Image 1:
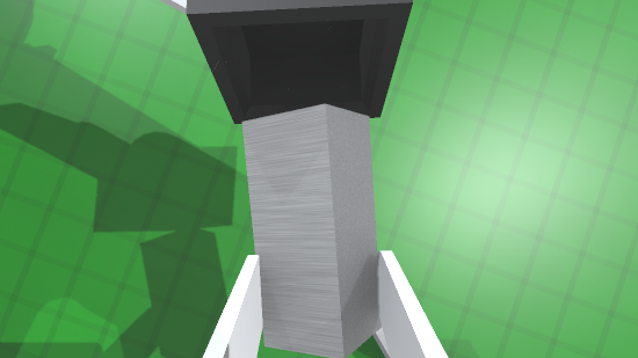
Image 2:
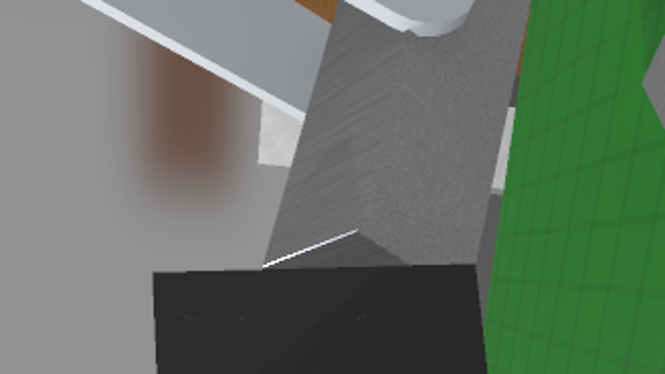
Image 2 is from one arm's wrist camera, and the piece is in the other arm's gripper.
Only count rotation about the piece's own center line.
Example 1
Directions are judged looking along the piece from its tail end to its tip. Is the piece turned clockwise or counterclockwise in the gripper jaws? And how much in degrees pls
counterclockwise, 31 degrees

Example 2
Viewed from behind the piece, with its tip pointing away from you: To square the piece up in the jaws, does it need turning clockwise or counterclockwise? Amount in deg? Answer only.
clockwise, 31 degrees
